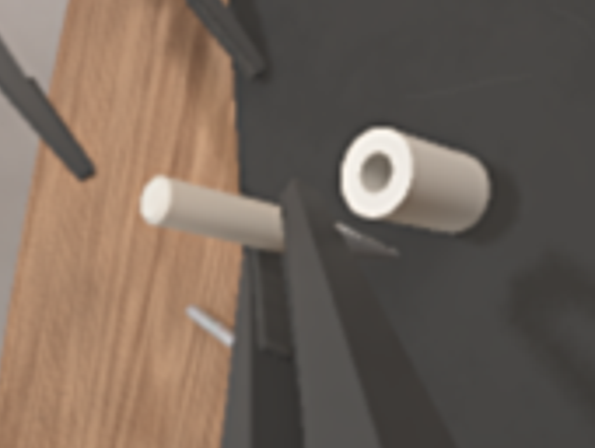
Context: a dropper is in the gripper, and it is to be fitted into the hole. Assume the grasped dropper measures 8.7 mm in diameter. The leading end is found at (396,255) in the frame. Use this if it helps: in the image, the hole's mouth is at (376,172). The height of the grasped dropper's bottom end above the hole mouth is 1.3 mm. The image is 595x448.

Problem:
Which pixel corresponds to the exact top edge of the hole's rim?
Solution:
(380,151)
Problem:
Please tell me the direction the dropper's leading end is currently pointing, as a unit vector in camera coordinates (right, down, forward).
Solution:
[0.79, 0.29, 0.54]
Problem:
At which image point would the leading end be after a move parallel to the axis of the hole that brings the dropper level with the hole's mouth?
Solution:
(399,256)
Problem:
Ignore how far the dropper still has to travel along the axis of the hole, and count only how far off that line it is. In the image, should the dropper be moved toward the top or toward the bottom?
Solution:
Top
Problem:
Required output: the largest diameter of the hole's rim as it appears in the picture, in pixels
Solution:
44
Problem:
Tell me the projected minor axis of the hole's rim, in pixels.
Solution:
33
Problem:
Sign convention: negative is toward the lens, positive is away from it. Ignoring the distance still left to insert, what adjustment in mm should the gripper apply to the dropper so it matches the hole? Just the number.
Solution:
12.1
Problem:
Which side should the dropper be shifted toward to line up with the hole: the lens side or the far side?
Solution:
the far side
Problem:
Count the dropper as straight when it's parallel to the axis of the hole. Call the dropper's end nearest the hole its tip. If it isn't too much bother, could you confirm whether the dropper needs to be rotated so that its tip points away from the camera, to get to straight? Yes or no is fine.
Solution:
Yes
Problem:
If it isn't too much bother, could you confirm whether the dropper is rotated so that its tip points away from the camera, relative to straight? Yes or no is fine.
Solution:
No
